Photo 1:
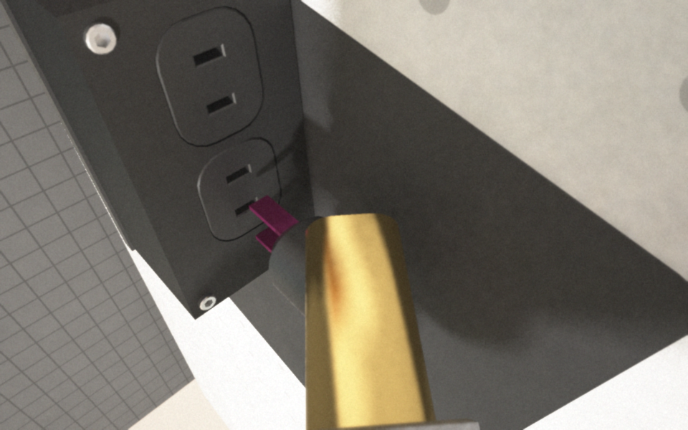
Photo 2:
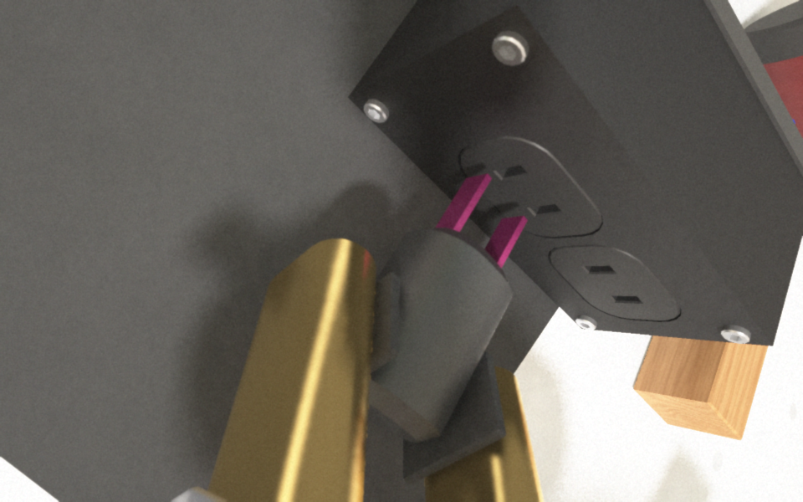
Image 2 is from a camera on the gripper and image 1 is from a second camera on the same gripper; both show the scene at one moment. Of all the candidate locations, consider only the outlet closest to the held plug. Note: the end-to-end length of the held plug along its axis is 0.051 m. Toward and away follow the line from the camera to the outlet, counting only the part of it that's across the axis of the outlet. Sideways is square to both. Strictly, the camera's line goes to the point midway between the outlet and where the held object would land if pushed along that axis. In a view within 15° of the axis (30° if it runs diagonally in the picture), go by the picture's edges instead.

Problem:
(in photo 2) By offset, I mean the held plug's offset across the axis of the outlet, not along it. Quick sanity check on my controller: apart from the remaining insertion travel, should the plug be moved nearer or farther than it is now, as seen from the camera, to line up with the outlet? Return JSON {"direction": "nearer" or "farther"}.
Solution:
{"direction": "farther"}
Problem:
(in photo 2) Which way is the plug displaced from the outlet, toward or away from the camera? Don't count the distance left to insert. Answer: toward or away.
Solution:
toward
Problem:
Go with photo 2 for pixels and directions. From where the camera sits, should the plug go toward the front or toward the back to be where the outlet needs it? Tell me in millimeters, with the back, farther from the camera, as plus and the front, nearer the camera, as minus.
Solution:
+3.2 mm
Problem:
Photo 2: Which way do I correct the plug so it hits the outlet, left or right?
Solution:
right
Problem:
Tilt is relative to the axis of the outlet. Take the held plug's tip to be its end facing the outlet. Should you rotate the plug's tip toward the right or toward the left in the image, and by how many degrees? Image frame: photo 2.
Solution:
Toward the left, 2°
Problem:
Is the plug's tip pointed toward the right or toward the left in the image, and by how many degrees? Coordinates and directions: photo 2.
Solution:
Toward the right, 2°
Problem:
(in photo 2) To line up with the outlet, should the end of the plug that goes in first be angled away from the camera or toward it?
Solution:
toward
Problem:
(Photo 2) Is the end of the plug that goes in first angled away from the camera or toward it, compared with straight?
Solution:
away
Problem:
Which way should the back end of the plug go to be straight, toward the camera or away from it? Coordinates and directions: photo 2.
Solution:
Away from the camera, by 2°.
